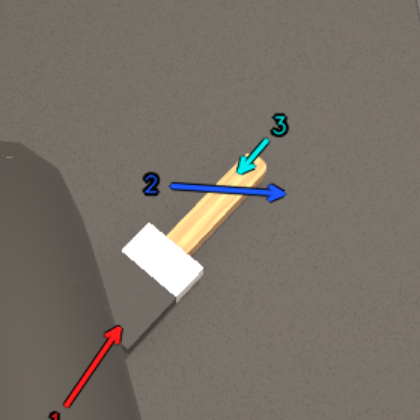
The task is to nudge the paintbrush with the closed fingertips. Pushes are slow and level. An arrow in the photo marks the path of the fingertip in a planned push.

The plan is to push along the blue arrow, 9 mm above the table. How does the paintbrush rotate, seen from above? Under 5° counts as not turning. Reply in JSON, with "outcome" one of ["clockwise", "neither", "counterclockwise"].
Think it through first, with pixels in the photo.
The push goes from [172, 186] to [282, 193].
In the photo, it goes mostly right.
The center of mass is at [168, 256].
The push's line passes above the center of mass.
Pushing right, above the center of mass, turns it clockwise.
Answer: {"outcome": "clockwise"}
